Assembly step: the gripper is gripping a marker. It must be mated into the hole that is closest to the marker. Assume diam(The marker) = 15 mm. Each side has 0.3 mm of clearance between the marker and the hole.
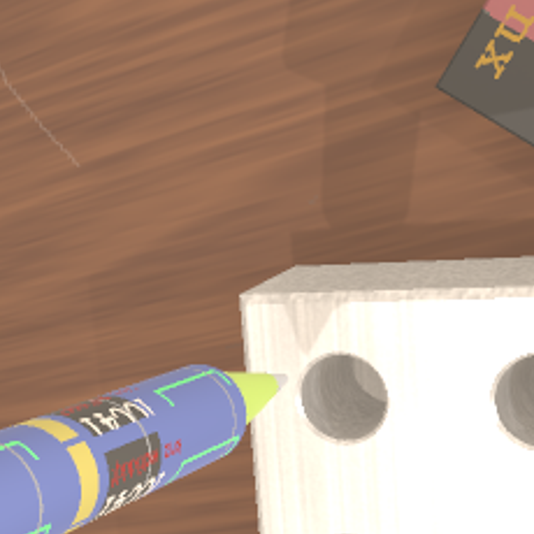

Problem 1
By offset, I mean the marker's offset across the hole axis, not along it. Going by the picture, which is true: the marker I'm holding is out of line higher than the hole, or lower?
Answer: higher

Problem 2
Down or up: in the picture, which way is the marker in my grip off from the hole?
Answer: up

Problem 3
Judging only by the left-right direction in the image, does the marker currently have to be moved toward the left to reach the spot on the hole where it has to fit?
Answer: No

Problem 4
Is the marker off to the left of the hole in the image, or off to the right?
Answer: It's off to the left.

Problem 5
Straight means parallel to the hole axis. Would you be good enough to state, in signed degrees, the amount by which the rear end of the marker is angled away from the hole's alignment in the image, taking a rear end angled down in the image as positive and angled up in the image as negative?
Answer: -7°

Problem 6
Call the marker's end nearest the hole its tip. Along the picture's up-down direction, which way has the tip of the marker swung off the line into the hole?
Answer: Downward

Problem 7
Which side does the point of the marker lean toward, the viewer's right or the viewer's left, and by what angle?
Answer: The viewer's left, 2°

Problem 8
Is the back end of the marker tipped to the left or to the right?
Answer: right

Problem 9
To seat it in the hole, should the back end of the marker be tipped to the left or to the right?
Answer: left
